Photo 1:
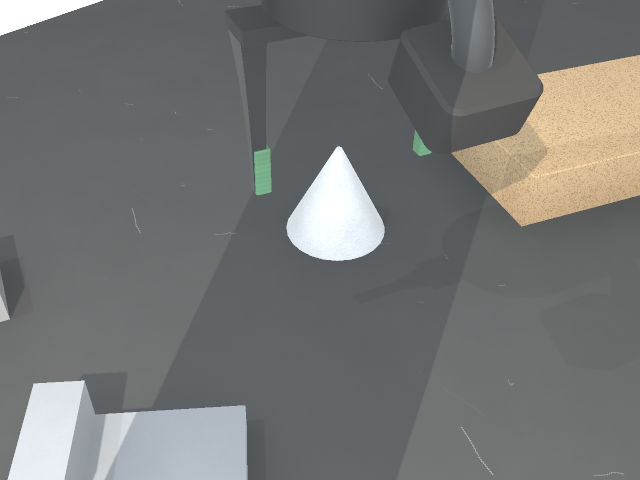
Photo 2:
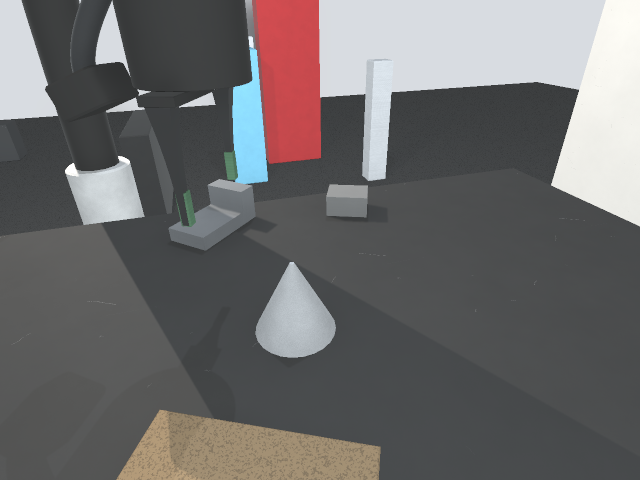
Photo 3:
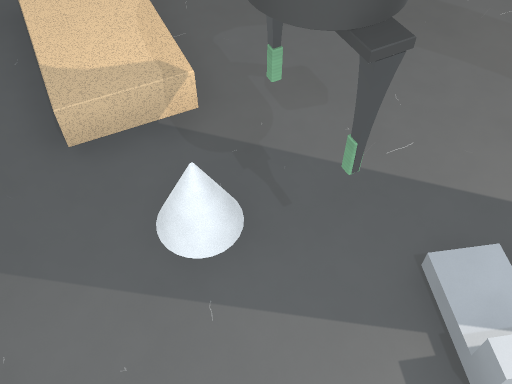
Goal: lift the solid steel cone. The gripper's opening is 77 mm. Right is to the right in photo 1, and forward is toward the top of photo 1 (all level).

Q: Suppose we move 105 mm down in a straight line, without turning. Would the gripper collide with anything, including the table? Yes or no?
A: Yes
